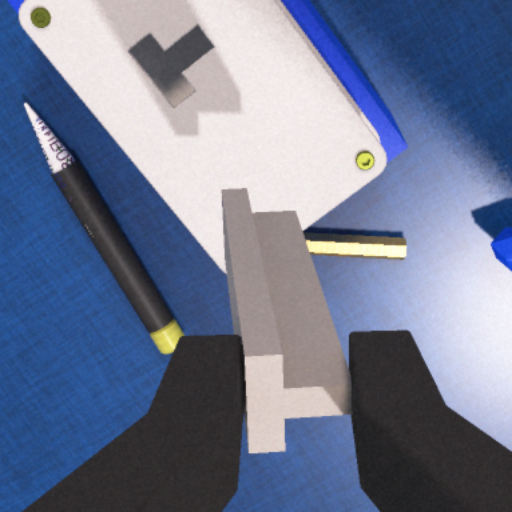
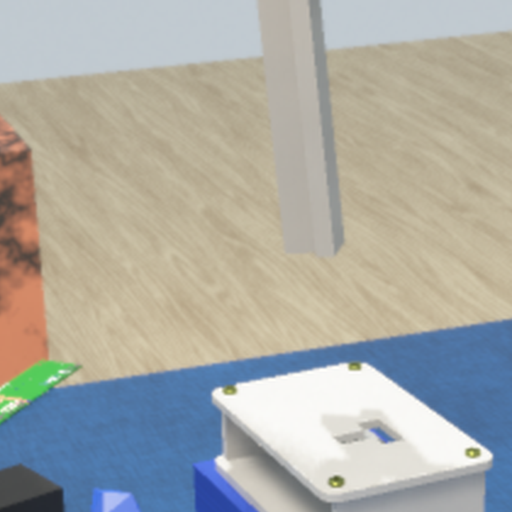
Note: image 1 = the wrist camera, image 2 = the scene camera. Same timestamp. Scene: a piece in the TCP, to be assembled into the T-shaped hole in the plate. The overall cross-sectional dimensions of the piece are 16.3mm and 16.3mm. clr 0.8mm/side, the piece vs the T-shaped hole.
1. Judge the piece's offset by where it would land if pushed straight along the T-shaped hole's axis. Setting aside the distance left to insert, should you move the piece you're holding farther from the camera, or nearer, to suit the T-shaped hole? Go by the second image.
Nearer
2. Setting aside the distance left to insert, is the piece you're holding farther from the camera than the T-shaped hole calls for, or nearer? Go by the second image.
Farther
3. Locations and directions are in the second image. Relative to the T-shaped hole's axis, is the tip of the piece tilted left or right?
right
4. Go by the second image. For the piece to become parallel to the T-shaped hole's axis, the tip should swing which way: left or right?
left
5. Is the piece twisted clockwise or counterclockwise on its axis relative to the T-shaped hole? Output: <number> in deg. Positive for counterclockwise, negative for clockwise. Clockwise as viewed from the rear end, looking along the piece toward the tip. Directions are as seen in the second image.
-36
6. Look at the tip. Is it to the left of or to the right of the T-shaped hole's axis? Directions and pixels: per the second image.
left
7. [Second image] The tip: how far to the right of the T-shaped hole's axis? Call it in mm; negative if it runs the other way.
-13.9
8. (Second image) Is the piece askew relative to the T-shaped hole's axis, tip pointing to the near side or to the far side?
near side
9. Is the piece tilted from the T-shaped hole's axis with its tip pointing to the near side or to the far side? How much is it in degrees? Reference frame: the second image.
3° to the near side
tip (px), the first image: x=259, y=222
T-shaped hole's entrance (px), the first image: x=178, y=58
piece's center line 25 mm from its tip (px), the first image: x=267, y=258
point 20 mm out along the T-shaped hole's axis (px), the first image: x=171, y=69
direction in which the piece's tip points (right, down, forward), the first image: [-0.10, -0.40, 0.91]
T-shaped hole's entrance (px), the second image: x=364, y=433
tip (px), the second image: x=313, y=250
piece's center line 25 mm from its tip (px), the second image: x=304, y=168
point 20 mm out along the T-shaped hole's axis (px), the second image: x=363, y=370
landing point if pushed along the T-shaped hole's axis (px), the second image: x=317, y=391
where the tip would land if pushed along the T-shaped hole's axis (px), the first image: x=262, y=177
